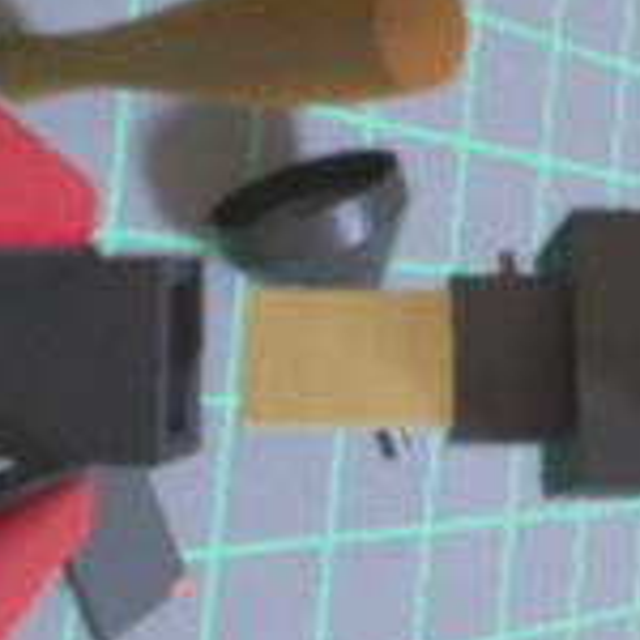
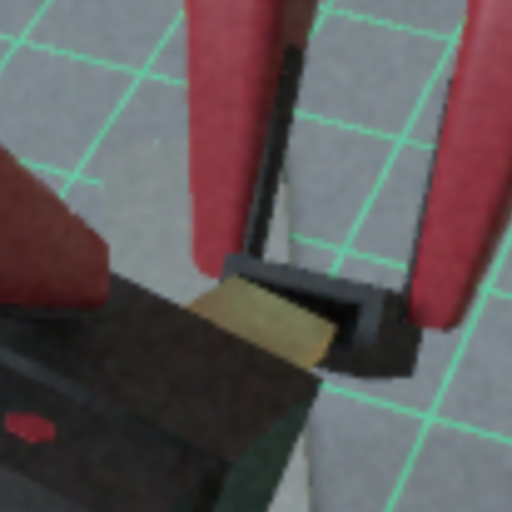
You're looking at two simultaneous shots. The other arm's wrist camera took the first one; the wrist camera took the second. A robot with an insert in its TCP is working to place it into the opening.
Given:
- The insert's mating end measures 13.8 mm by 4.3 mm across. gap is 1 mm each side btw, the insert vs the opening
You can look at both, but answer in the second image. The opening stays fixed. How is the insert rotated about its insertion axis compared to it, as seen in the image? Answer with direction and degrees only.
clockwise 14 degrees
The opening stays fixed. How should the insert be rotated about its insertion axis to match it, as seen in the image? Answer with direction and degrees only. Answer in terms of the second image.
counterclockwise 14 degrees
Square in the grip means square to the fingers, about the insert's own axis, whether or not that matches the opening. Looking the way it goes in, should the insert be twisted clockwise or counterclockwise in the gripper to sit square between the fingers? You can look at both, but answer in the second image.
It should be twisted counterclockwise in the gripper.
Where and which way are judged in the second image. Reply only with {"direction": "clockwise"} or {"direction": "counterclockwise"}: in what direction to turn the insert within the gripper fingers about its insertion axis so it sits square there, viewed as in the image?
{"direction": "counterclockwise"}
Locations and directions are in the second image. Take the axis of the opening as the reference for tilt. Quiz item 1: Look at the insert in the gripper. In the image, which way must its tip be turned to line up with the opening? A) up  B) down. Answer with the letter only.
B
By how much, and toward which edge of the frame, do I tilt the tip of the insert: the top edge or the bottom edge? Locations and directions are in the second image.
17° toward the bottom edge
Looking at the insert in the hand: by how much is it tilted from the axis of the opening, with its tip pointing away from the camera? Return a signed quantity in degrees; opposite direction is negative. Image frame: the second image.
-2
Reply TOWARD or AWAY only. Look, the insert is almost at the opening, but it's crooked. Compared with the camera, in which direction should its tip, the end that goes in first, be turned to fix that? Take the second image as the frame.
AWAY
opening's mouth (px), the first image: [182, 357]
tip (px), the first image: [241, 358]
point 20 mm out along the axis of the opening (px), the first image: [371, 364]
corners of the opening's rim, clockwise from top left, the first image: [172, 282], [195, 280], [192, 429], [168, 437]
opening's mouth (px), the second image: [295, 315]
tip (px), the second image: [280, 315]
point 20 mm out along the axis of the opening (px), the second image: [241, 310]
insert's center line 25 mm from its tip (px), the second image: [194, 379]
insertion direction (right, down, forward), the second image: [0.12, -0.01, 0.99]
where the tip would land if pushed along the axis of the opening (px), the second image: [296, 317]
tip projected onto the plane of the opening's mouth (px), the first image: [183, 356]
